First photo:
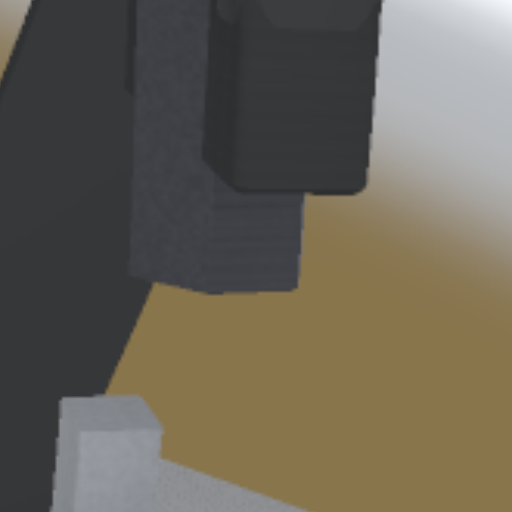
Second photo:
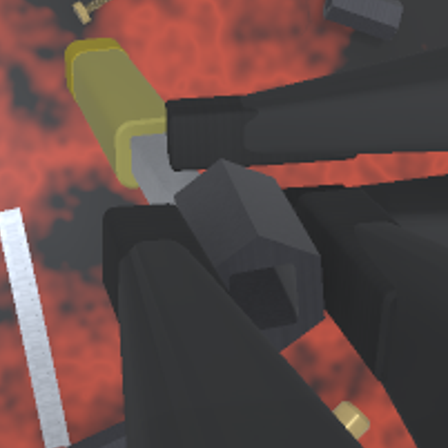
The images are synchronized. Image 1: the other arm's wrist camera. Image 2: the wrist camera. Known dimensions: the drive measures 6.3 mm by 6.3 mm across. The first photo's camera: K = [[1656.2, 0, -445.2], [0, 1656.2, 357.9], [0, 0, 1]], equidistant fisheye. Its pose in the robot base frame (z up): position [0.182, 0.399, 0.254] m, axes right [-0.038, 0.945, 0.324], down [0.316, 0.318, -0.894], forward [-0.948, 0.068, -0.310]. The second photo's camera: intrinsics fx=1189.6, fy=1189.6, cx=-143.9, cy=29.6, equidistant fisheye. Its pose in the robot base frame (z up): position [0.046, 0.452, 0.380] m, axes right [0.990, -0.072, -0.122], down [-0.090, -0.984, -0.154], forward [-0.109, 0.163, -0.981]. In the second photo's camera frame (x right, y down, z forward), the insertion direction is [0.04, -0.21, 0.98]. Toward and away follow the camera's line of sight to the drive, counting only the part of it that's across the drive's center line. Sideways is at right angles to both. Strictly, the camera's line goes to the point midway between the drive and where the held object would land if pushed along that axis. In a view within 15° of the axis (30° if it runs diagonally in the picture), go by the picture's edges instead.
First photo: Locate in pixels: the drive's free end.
x=111, y=413
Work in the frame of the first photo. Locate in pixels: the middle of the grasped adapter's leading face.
x=216, y=273
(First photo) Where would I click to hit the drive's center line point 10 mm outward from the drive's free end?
x=122, y=283
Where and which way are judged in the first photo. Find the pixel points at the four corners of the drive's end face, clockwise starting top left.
x=60, y=397, x=140, y=395, x=164, y=429, x=80, y=431
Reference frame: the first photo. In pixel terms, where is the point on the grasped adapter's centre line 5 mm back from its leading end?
x=220, y=205
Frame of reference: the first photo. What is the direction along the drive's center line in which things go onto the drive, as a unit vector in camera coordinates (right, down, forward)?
[0.04, 0.93, 0.36]
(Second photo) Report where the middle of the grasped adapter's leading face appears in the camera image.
x=226, y=213
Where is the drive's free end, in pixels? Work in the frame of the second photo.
x=204, y=235
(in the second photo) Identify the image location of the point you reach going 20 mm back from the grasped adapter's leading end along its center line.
x=257, y=283
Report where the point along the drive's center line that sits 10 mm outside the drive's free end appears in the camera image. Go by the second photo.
x=223, y=266
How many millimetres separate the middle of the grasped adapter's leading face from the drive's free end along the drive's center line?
10.7 mm
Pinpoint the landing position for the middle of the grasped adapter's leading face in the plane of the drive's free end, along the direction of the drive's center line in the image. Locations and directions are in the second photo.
x=205, y=183
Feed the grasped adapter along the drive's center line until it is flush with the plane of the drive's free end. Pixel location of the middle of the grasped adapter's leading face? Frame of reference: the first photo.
x=202, y=411
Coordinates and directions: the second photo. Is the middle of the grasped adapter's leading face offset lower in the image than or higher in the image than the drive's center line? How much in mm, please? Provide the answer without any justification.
higher, 7.1 mm
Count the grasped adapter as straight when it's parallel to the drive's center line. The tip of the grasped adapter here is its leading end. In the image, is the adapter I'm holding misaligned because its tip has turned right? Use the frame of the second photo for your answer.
Yes
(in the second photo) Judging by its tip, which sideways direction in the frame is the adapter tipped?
Right
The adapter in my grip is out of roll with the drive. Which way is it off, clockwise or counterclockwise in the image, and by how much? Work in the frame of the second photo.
Counterclockwise, by 6°.
